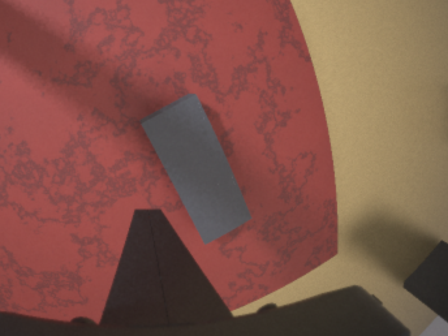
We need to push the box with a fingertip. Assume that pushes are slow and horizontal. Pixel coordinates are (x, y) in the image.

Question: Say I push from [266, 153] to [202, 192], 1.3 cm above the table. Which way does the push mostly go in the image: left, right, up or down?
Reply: left

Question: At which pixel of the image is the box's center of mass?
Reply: [198, 171]

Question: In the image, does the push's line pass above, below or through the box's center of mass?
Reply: Below it

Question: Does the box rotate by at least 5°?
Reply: Yes.
